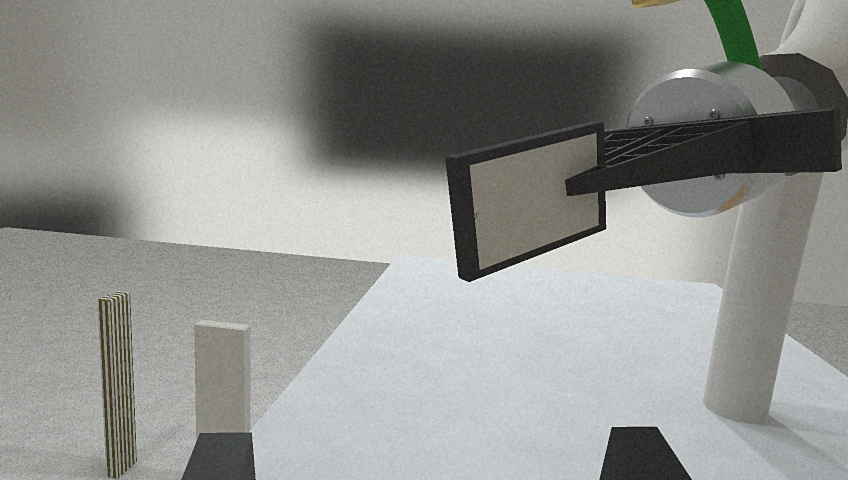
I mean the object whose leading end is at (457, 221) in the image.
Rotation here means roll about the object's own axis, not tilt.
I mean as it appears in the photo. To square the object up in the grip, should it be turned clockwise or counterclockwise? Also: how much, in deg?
Counterclockwise, 7°
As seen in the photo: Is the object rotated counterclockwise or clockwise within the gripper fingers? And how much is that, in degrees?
Clockwise, 7°
